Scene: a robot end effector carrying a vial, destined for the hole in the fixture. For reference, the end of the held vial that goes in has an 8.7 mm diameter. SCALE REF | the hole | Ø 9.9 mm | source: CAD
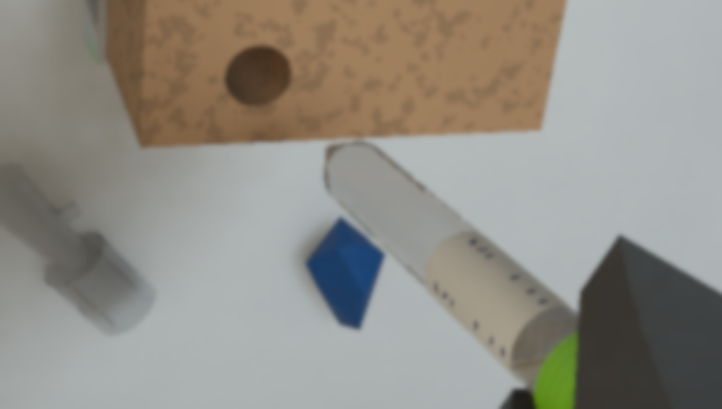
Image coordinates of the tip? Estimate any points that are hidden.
[331, 151]
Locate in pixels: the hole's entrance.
[258, 76]
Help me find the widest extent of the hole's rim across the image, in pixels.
68 px
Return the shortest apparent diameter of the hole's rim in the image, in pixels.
60 px
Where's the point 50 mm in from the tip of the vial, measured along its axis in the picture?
[527, 328]
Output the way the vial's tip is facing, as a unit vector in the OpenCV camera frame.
[-0.54, -0.35, 0.77]
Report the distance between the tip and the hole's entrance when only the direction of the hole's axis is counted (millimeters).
22 mm
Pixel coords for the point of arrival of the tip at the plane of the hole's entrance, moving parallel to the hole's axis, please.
[287, 85]
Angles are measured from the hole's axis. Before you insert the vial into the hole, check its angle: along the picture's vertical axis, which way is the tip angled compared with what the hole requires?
Down
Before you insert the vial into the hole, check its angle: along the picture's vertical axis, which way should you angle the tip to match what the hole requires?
Up
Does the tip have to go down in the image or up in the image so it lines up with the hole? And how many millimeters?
Up, 2 mm
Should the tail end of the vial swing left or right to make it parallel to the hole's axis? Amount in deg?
Left, 6 degrees
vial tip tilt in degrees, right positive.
-6
